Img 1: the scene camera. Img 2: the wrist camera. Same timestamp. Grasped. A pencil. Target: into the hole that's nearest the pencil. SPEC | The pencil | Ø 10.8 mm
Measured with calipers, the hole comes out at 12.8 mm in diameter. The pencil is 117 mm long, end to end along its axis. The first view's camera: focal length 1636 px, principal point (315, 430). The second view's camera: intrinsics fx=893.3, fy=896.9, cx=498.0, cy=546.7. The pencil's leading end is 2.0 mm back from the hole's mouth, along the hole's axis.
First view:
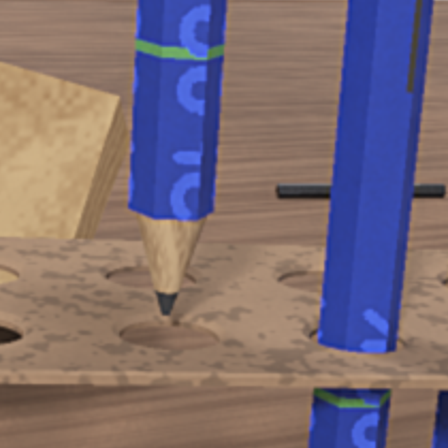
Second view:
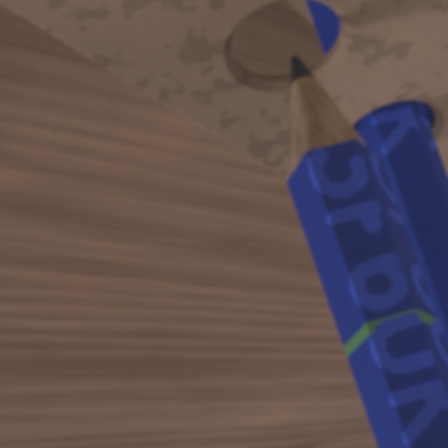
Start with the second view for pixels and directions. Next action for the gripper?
It's lined up and straight, so push it straight in.
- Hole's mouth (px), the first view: (169, 330)
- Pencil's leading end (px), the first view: (165, 314)
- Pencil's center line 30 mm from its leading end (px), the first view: (178, 79)
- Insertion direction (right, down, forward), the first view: [-0.08, 0.92, 0.37]
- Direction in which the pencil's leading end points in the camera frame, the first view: [-0.09, 0.93, 0.37]
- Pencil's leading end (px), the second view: (295, 59)
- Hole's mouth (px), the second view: (289, 47)
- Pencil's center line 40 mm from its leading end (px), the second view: (411, 390)
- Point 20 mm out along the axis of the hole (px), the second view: (345, 208)
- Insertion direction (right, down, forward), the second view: [-0.33, -0.94, 0.10]
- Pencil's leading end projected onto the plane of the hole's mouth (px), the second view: (289, 43)
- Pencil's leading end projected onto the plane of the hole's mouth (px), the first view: (164, 329)
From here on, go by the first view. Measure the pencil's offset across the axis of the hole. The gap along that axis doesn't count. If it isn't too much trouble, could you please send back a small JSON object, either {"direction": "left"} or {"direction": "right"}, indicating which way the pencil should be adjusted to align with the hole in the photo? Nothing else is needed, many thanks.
{"direction": "right"}
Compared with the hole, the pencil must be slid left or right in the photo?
Right
